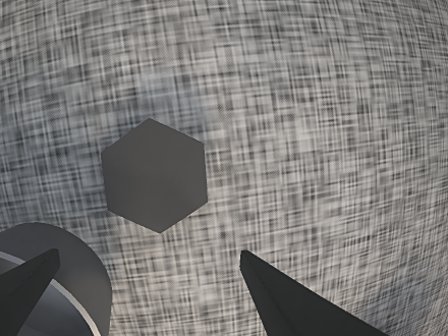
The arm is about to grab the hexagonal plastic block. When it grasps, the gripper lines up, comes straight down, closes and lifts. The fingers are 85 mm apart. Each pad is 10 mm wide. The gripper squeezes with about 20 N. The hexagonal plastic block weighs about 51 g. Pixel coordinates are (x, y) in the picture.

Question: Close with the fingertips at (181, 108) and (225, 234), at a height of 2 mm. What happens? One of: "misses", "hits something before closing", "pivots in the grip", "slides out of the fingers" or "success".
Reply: slides out of the fingers
